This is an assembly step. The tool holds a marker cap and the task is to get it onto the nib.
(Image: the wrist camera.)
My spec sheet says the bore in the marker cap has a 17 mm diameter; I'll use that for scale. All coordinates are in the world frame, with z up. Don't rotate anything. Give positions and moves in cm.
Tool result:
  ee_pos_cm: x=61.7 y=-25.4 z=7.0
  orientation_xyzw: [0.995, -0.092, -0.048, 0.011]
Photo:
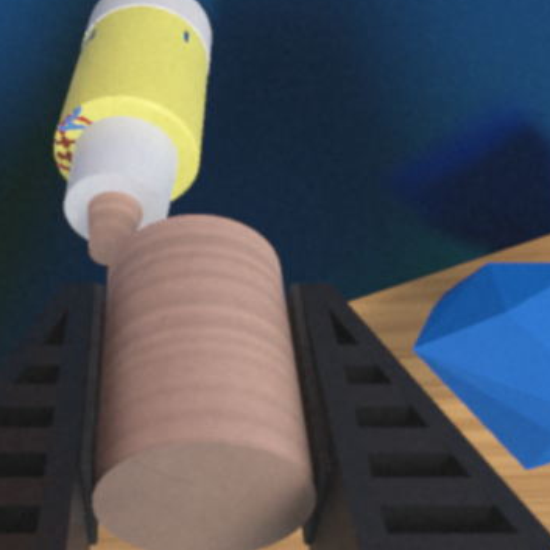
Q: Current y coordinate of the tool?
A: -25.4
